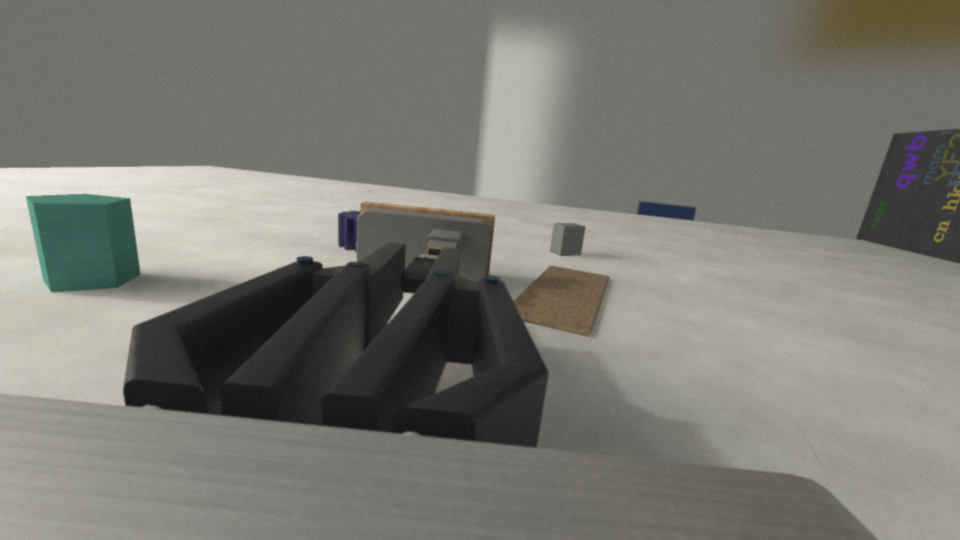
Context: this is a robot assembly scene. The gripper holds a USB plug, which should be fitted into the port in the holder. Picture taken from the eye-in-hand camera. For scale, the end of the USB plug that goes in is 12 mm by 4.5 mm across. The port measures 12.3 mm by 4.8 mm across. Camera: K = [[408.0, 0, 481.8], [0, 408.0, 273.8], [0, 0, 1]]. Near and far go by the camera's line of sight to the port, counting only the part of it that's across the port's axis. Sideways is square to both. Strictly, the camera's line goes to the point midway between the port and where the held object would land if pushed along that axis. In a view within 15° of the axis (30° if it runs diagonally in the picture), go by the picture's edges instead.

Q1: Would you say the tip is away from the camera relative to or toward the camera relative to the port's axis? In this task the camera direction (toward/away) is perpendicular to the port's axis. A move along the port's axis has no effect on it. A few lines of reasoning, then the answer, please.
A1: Tip at (433, 259), port at (440, 253)
Gap along the axis ≈ 6.7 mm
Pushed straight in, it lands at (435, 256)
Its miss has a component of 4.8 px away from the camera
Scale that way ≈ 1.92 px/mm
Offset = 4.8 / 1.92 = 2.5 mm
Answer: away
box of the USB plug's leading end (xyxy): [420, 253, 445, 265]
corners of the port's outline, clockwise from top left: (428, 248), (452, 250), (452, 259), (427, 257)
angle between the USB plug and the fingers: 1 degree
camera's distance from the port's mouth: 20.6 cm
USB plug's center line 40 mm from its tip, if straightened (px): (418, 284)
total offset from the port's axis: 3.0 mm
